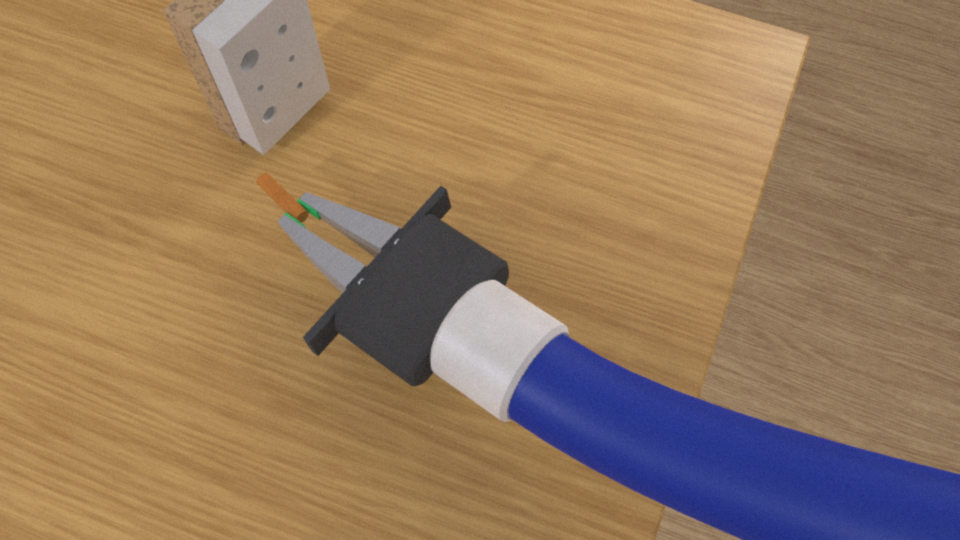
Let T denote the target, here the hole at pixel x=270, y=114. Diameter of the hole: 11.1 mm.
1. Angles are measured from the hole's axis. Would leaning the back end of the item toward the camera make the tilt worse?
Yes
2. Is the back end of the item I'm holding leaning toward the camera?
Yes.
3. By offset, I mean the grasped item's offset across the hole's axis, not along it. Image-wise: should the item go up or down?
Up
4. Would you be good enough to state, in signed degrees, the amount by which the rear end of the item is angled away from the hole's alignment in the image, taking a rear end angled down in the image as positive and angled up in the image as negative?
+7°
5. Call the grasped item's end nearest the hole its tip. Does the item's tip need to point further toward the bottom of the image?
Yes
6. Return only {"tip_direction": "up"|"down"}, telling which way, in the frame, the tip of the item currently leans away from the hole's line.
{"tip_direction": "up"}
